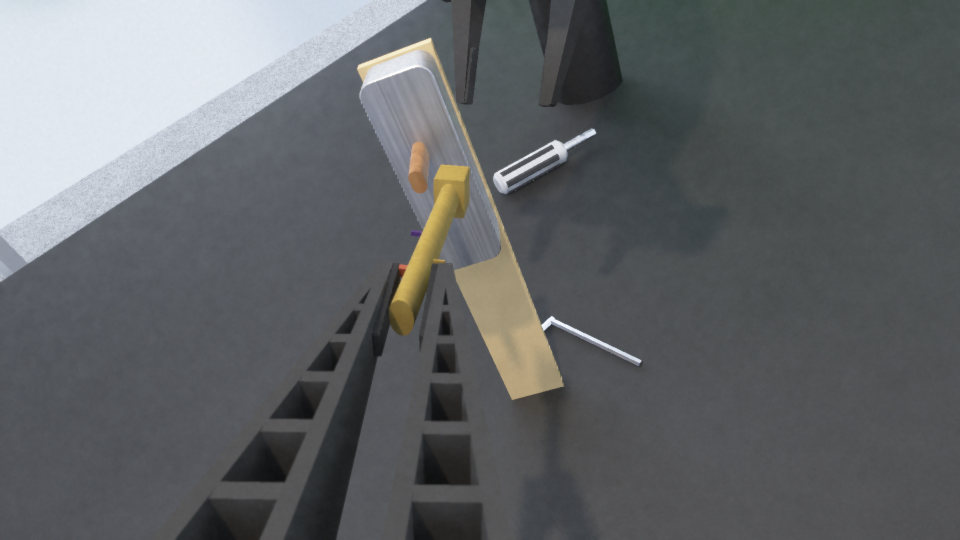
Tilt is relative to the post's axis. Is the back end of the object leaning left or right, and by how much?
Left, 10°

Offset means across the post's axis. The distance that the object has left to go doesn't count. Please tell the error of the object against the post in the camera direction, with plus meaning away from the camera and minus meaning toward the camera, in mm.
-1 mm

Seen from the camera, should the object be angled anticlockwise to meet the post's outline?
Yes

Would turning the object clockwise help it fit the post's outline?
No.

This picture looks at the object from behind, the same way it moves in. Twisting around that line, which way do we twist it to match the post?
Counterclockwise.

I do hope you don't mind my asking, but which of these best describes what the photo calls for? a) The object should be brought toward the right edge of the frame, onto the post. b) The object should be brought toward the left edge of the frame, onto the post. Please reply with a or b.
b

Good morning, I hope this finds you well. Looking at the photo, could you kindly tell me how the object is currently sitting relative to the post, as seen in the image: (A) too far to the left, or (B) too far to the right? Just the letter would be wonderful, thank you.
B
